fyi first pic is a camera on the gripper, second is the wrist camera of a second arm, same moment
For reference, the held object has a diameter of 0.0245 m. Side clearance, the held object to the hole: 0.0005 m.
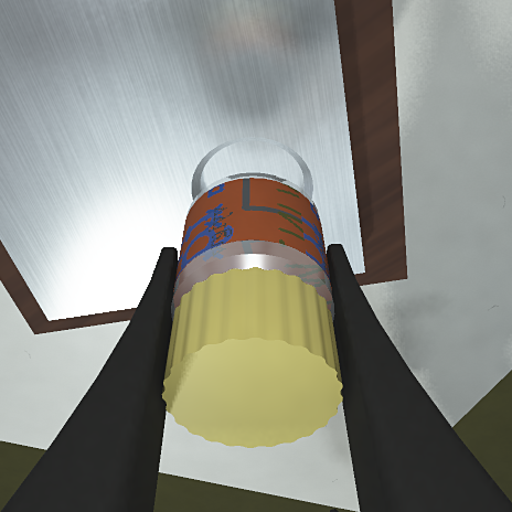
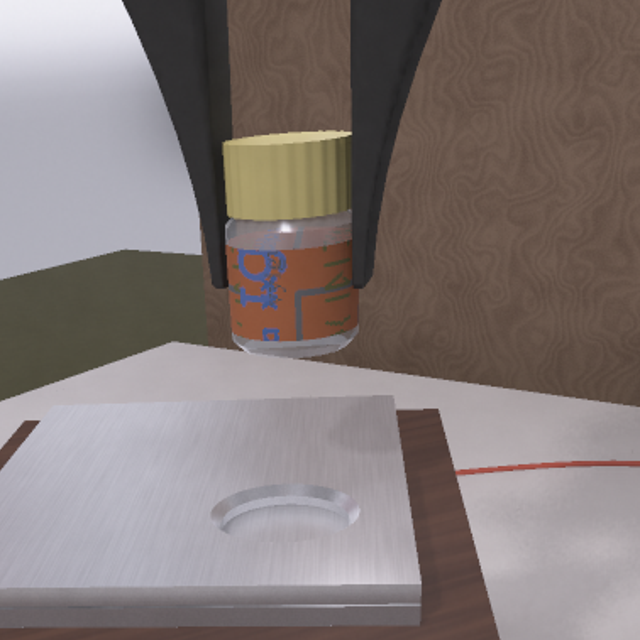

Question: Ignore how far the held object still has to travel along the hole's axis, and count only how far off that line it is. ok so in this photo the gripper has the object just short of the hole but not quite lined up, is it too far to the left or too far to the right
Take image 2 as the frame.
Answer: too far to the right
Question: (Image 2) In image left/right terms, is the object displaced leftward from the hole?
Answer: No
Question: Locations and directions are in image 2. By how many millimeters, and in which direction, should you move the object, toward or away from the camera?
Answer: 12.7 mm toward the camera
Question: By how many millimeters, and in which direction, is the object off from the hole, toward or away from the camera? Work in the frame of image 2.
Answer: 12.7 mm away from the camera
